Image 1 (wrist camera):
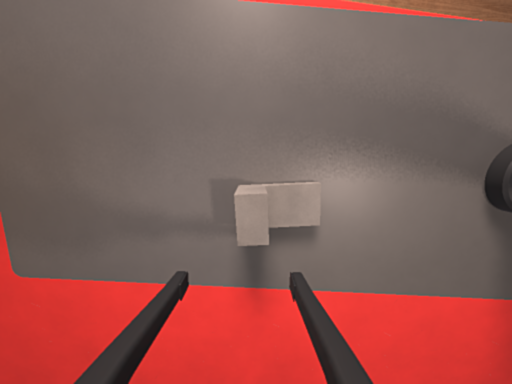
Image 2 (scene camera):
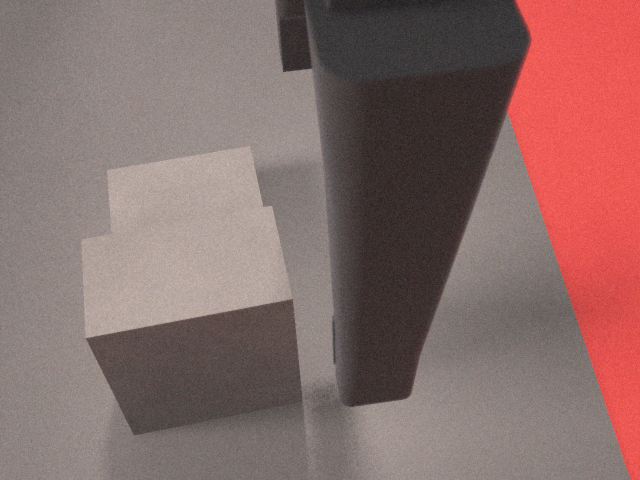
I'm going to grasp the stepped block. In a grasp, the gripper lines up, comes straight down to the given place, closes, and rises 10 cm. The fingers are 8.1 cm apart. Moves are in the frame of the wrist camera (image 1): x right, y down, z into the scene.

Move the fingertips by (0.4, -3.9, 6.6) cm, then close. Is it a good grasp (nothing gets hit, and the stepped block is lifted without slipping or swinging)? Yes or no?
Yes

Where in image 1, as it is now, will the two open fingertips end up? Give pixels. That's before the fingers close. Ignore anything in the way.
(212, 218) and (282, 219)

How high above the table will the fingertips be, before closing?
1.8 cm
